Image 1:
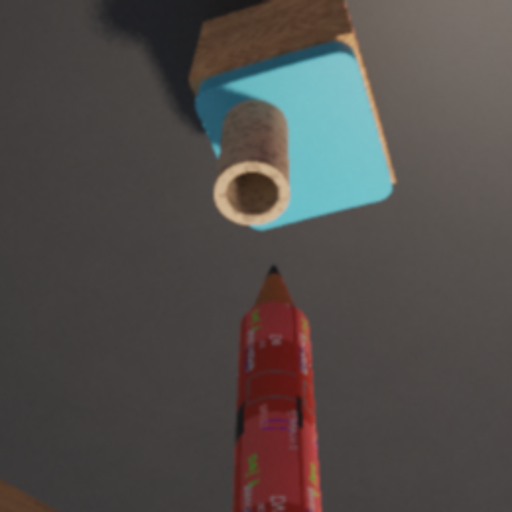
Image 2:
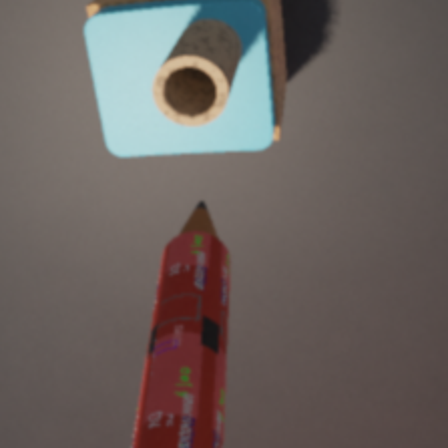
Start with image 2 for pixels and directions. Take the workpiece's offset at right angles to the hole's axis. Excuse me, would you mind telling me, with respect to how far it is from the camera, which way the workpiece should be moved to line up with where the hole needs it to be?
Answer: Nearer the camera

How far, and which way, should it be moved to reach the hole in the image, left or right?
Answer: 16 mm left

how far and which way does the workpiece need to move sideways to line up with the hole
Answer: 16 mm left

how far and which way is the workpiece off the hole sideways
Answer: 16 mm right

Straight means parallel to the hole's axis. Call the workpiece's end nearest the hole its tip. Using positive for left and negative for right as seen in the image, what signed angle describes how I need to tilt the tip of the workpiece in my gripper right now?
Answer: -5°

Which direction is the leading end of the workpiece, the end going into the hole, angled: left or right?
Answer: left
